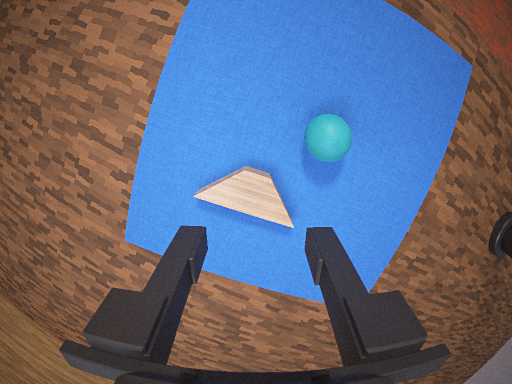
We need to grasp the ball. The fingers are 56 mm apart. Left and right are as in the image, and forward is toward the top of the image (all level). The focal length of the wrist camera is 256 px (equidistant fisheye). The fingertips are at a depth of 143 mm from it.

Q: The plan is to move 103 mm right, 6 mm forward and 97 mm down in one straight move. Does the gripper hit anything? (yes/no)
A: no

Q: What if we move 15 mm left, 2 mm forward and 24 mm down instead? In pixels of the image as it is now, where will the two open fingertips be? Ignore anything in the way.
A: (191, 217) and (276, 218)

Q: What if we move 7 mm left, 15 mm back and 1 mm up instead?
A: (197, 260) and (291, 261)
